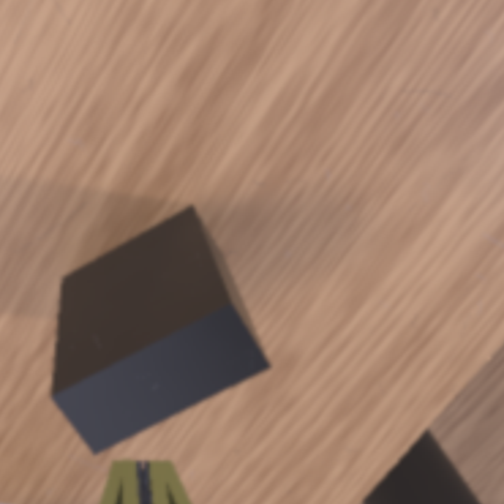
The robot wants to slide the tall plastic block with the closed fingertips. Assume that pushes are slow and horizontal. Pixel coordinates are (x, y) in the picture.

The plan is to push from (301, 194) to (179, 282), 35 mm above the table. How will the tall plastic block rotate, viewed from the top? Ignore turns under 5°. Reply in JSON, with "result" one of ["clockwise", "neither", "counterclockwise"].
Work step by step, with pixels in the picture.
In the picture, it goes mostly left.
The center of mass is at (149, 315). Projected to the push's height, it's at (147, 303).
The push's line passes through the center of mass.
Pushing left, through the center of mass, slides it with almost no turn.
Answer: {"result": "neither"}
